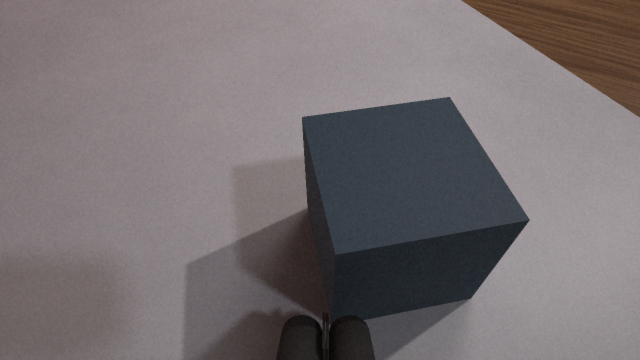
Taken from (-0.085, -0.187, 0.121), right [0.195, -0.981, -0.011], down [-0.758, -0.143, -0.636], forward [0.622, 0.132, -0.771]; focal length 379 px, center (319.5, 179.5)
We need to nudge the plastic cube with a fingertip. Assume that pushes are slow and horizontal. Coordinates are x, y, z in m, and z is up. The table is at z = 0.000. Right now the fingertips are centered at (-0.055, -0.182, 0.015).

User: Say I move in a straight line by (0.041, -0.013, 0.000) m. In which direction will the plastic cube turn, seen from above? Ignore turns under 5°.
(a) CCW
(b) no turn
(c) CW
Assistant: c
